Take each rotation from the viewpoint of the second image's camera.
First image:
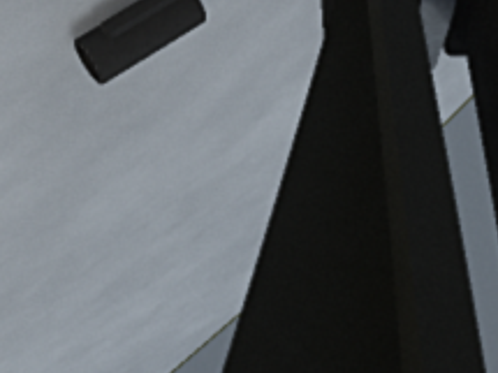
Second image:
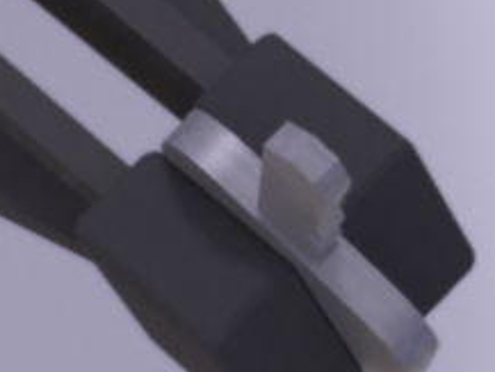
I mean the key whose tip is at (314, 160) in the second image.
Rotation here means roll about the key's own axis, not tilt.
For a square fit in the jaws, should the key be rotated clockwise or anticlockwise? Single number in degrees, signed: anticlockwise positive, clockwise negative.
0
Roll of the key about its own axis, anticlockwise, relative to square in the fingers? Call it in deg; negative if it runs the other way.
0
